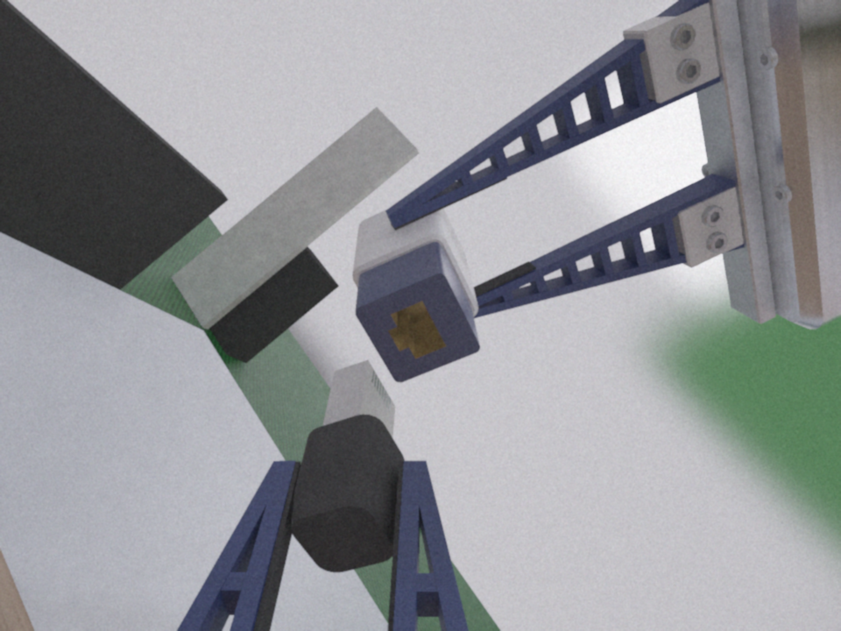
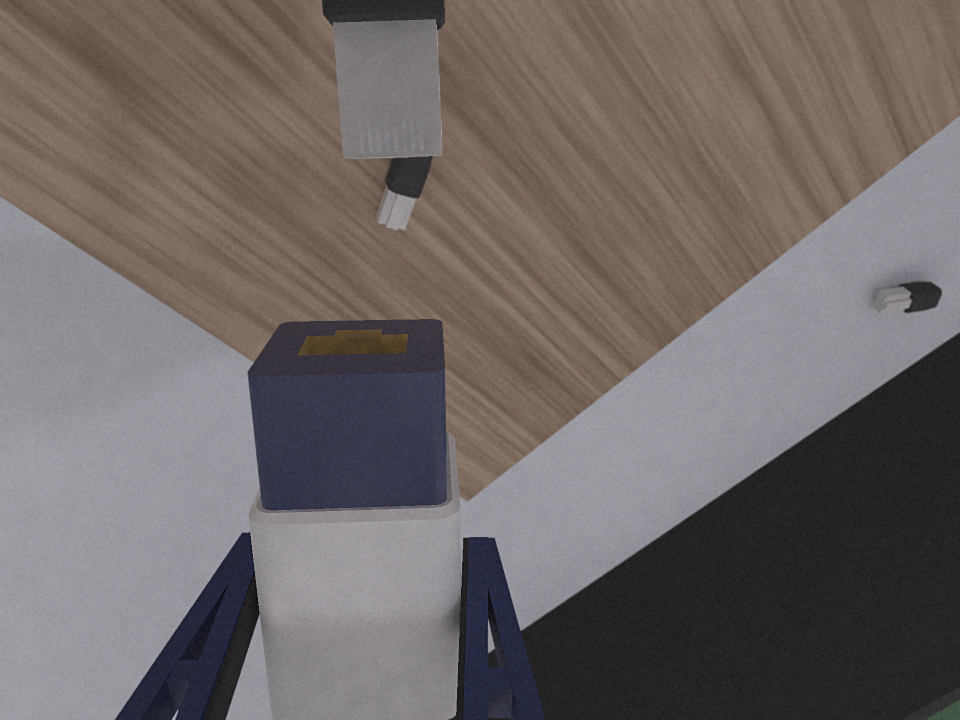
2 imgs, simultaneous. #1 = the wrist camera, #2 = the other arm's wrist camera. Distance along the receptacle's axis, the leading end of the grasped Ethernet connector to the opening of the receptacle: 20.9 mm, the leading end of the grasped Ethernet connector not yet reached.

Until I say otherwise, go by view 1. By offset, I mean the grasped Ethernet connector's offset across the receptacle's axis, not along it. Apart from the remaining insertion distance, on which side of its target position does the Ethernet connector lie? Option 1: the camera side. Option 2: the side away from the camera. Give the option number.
1

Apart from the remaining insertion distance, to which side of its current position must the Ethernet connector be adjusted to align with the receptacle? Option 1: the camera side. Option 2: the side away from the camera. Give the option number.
2

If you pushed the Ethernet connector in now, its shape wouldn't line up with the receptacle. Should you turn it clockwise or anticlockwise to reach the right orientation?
Turn it anticlockwise.

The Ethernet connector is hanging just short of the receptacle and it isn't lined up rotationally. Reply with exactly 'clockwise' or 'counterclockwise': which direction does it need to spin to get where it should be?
counterclockwise

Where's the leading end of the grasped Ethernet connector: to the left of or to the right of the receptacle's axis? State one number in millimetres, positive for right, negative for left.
-10.3

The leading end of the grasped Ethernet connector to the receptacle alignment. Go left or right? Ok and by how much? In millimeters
Right, 10.3 mm

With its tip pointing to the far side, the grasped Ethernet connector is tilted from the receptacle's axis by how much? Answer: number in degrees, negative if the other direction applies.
-3

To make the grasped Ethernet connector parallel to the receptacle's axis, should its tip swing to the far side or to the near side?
Far side

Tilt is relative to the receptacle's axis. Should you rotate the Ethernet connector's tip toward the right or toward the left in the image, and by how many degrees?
Toward the left, 3°

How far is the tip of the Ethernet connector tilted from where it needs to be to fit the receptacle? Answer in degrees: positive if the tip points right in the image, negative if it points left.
+3°
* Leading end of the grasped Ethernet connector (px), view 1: (365, 387)
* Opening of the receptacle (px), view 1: (418, 330)
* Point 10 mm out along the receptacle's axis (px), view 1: (420, 357)
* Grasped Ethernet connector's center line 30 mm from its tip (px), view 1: (345, 525)
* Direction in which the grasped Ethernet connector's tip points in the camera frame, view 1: [0.03, -0.54, 0.84]
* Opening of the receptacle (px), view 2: (354, 344)
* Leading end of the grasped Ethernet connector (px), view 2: (394, 157)
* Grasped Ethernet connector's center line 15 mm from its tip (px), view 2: (386, 24)
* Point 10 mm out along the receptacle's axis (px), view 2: (350, 261)
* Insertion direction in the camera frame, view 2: [0.00, 0.95, 0.32]
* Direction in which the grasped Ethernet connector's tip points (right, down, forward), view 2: [0.04, 0.97, 0.24]
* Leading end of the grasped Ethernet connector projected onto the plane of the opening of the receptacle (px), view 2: (400, 322)
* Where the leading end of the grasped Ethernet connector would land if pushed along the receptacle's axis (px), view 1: (369, 328)

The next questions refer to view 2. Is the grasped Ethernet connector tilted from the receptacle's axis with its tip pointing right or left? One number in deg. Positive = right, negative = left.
+1

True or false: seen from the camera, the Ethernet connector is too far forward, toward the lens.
False

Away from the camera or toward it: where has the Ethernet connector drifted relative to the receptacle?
Away from it
